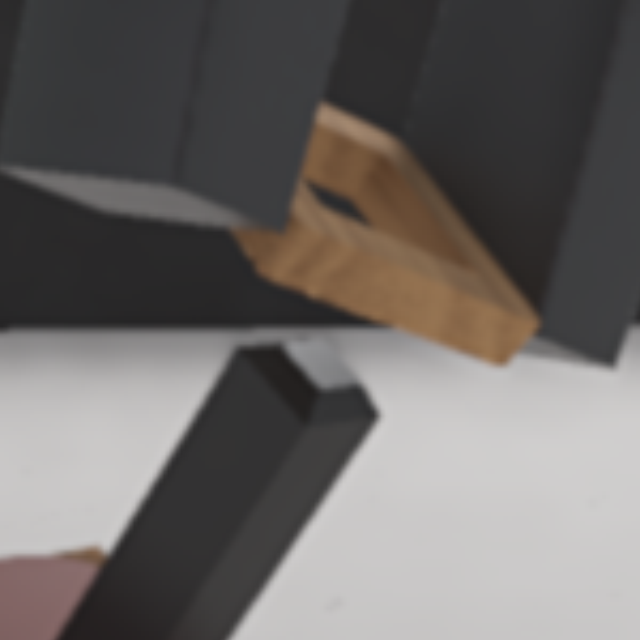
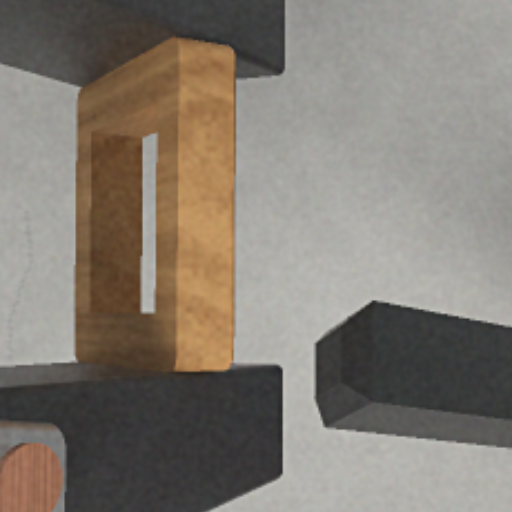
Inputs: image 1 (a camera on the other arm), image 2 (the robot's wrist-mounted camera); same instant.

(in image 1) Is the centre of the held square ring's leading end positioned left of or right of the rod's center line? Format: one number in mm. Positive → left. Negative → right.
5.6

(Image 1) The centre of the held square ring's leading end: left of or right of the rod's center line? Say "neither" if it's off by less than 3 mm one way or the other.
Left

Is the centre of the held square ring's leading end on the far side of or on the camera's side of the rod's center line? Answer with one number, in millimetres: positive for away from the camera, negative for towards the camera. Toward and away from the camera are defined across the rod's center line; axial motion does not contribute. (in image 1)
-8.8

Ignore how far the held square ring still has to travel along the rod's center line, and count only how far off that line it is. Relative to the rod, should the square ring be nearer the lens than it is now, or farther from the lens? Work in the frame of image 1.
Farther

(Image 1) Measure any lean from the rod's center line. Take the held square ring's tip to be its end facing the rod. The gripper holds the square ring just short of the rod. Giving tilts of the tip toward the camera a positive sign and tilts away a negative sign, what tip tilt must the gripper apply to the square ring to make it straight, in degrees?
-10°

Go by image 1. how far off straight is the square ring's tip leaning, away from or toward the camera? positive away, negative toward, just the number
-10°

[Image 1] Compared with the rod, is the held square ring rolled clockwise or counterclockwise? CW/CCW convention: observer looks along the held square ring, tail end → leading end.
Clockwise
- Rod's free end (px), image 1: (322, 363)
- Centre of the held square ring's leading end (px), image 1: (319, 226)
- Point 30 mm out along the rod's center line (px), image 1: (520, 57)
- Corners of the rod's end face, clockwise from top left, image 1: (280, 343), (323, 338), (363, 382), (320, 388)
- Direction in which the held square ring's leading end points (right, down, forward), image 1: [-0.61, 0.73, 0.32]
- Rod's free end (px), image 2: (327, 362)
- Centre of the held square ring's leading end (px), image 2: (175, 218)
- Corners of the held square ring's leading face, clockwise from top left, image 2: (127, 97), (238, 43), (235, 370), (124, 359)
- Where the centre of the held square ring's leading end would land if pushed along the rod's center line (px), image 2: (330, 252)
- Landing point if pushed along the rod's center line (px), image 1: (229, 372)
